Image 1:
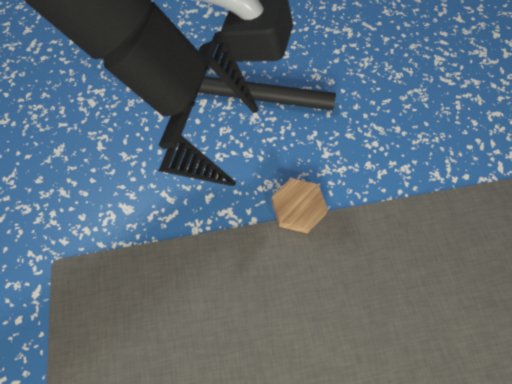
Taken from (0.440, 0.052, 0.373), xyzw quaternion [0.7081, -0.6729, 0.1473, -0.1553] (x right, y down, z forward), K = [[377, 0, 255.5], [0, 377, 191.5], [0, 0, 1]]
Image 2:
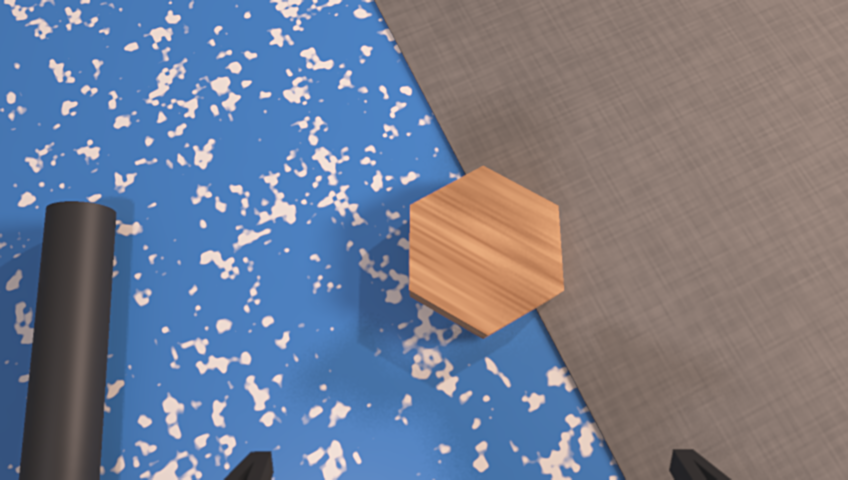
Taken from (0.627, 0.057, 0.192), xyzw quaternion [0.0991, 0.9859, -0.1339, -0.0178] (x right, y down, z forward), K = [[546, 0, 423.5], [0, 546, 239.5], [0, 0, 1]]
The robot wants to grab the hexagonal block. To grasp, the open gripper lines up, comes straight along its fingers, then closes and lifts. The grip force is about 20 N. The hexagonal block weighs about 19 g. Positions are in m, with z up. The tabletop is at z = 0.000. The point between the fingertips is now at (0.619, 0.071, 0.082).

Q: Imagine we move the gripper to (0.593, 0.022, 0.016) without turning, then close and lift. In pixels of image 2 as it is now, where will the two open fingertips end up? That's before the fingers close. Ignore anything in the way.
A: (383, 263) and (609, 262)

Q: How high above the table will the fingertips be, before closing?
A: 0.016 m

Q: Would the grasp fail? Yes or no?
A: Yes

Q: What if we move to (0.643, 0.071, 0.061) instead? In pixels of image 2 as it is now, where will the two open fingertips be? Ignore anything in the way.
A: (189, 473) and (527, 471)

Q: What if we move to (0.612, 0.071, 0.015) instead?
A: (353, 429) and (597, 428)
